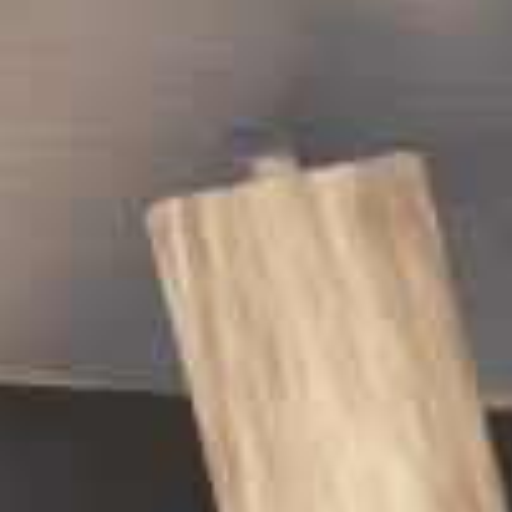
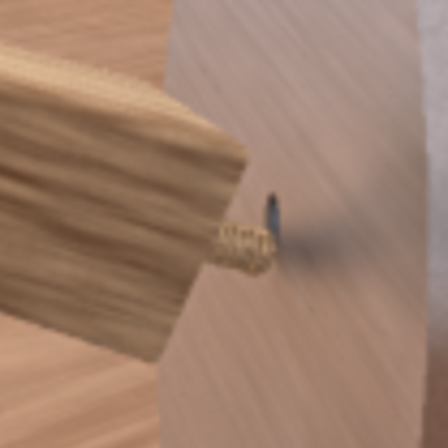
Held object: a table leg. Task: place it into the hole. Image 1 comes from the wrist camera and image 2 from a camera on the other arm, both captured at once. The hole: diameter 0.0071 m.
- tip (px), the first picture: (276, 172)
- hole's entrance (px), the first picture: (254, 145)
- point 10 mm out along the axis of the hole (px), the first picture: (243, 225)
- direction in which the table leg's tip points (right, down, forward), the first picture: [-0.28, -0.62, 0.73]
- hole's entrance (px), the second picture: (271, 222)
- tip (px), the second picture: (262, 254)
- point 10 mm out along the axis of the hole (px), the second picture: (193, 221)
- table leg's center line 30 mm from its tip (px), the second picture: (61, 192)
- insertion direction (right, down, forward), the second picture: [0.97, 0.00, 0.23]
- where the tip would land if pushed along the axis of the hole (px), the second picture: (273, 254)
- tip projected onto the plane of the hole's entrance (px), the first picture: (277, 161)
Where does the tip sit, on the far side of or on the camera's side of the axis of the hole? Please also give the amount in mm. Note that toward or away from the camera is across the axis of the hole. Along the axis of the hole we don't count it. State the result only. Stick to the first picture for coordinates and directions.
far side, 2.9 mm
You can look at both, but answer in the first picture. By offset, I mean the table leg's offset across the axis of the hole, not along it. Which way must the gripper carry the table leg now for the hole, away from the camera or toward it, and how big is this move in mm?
Toward the camera, 2.9 mm.
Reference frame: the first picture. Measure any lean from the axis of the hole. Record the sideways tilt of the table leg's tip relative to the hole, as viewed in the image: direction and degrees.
Left, 13°
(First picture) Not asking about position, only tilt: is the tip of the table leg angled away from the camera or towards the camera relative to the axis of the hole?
away
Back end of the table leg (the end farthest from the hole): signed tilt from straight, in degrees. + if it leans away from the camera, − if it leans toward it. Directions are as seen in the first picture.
-24°
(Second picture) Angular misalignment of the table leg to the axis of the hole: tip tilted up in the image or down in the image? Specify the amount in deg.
down, 13°
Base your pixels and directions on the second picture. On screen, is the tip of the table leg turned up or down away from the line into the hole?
down
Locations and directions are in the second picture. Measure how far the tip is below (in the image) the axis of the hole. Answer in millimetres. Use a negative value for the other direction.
3.9
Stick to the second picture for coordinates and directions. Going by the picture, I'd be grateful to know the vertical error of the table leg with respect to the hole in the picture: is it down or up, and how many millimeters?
Down, 3.9 mm
